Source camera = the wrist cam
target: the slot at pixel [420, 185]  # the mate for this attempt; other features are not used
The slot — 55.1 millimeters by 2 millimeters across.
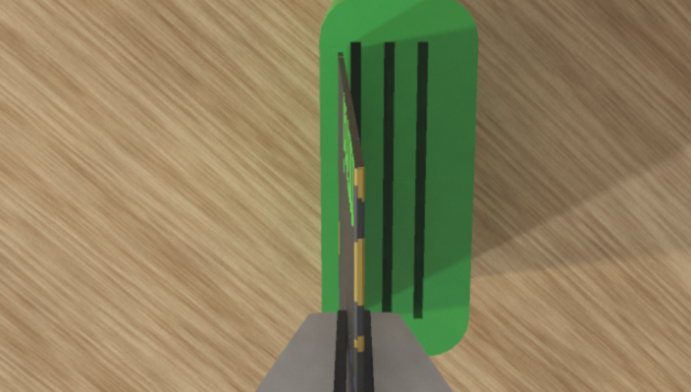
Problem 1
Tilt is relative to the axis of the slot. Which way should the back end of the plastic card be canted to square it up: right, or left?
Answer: It should be canted left.

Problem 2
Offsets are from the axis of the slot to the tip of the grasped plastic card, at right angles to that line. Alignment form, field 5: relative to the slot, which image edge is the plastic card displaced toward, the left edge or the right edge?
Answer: Left edge

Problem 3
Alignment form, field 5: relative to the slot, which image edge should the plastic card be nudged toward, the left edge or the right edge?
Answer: Right edge
